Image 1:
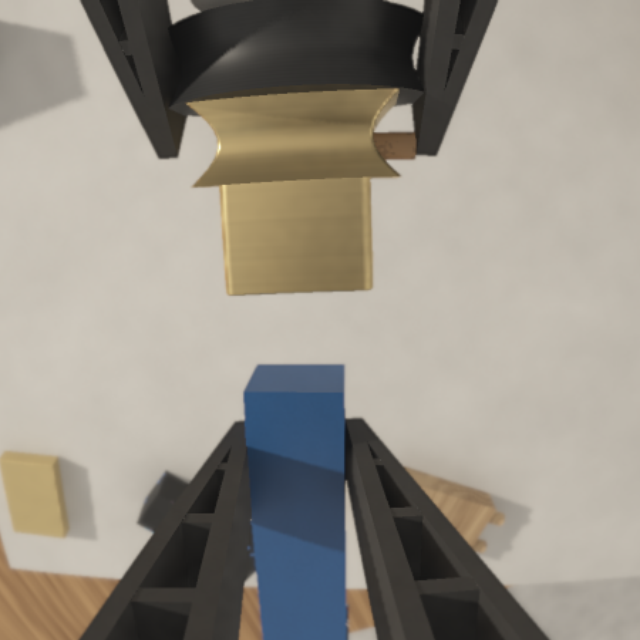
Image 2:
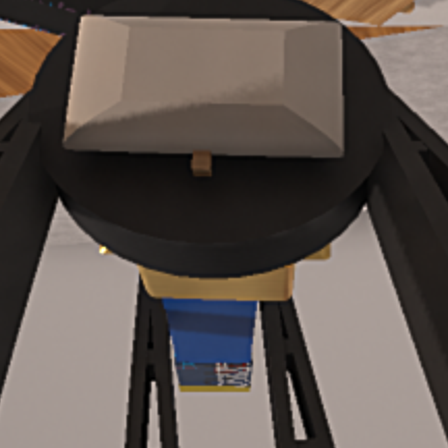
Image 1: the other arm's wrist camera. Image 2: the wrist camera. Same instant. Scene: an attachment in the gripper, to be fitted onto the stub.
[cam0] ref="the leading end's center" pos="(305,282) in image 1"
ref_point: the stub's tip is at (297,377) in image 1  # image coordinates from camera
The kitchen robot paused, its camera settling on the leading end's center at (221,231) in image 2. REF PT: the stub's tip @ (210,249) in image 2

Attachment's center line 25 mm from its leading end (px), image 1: (299,146)
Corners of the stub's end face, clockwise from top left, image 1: (257,364), (345,364), (343,392), (242,392)
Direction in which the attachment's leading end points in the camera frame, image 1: [0.03, 0.95, 0.30]
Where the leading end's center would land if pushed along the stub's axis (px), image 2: (221,265)
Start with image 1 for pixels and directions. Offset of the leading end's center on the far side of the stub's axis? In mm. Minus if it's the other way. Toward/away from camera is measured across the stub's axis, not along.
-3
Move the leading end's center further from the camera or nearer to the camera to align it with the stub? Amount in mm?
3 mm further
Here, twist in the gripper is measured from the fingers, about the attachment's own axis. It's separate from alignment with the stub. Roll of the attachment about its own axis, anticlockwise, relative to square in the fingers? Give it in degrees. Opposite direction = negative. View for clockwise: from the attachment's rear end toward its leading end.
-3
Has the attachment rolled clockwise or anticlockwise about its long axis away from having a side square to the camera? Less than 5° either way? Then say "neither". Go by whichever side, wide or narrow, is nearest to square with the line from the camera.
Clockwise
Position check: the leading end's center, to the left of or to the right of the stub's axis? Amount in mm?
2 mm right
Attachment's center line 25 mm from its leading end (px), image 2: (215,174)
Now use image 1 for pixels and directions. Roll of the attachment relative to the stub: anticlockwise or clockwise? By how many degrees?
2° clockwise
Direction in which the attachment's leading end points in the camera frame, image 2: [-0.06, 0.51, 0.86]
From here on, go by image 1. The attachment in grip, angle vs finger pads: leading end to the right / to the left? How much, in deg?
2° right
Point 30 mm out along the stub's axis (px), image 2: (208,190)
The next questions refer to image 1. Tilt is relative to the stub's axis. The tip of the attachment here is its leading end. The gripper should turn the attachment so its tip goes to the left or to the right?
So the tip goes to the left.
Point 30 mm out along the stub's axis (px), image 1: (294,223)
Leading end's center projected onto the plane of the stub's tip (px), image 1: (307,382)
